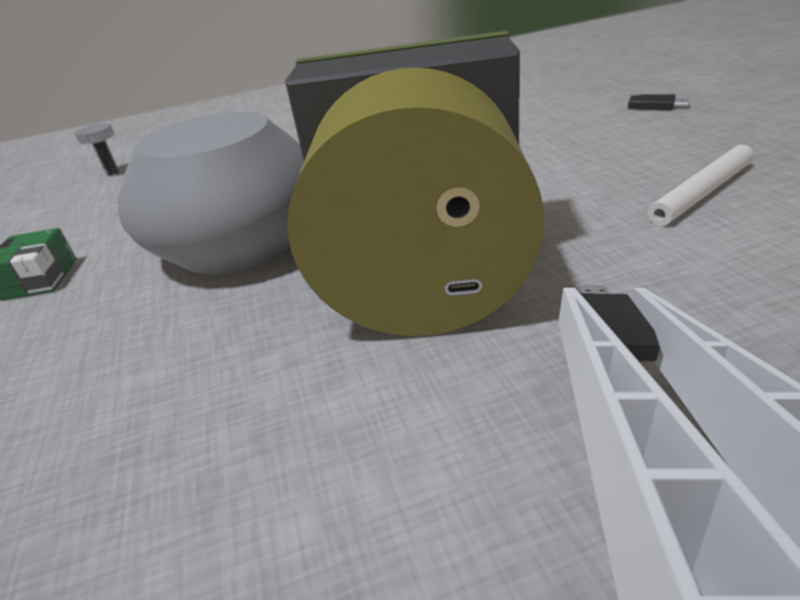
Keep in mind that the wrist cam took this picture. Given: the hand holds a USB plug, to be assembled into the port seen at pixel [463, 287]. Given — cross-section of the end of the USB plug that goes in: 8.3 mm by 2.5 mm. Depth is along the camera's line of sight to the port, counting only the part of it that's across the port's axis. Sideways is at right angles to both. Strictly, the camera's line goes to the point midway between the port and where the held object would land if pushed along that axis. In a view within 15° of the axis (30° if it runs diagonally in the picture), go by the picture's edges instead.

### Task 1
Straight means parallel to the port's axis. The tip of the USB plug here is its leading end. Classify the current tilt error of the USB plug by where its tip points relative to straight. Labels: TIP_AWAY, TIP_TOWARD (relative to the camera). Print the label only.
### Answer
TIP_AWAY

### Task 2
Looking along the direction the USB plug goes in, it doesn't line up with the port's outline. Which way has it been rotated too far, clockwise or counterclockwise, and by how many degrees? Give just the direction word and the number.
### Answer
clockwise 7

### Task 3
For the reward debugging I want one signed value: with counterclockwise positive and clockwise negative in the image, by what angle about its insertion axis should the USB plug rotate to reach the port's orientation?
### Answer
7°

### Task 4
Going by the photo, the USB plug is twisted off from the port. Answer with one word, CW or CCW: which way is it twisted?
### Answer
CW

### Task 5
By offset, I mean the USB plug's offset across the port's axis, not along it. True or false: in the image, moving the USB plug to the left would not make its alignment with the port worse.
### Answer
True

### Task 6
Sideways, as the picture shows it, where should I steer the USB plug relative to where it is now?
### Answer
Further left
